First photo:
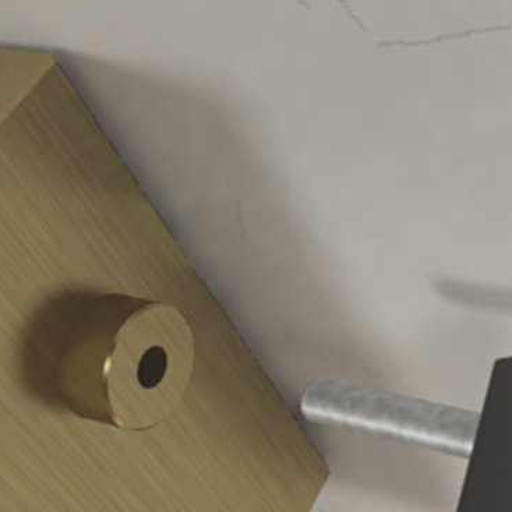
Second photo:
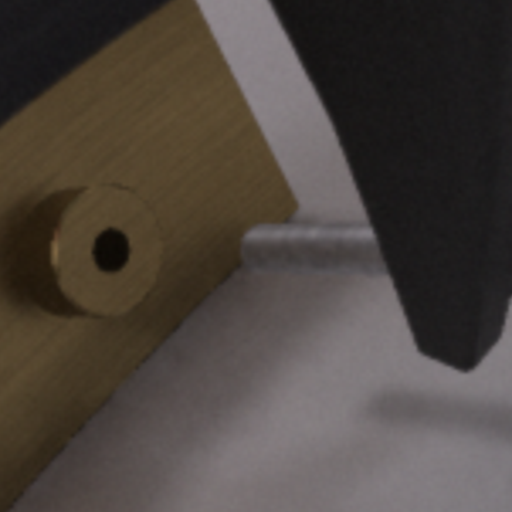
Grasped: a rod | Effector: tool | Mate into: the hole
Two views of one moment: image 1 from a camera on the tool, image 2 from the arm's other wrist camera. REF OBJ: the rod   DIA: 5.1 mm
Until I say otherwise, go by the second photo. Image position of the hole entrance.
[111, 250]
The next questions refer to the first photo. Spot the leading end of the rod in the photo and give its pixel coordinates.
[310, 397]
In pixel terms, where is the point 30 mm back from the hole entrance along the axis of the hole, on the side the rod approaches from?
[352, 414]
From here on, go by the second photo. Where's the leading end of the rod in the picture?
[254, 249]
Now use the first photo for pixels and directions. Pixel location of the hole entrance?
[152, 367]
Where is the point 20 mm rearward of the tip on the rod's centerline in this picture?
[459, 432]
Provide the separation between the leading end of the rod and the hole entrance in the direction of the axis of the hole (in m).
0.024 m
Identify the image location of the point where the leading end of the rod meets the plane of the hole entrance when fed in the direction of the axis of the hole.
[154, 361]
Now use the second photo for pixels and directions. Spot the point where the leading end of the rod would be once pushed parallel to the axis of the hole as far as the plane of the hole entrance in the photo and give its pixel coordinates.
[116, 253]
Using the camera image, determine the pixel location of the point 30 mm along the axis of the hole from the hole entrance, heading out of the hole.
[292, 245]
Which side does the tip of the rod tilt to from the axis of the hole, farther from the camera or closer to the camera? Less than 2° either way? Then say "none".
none
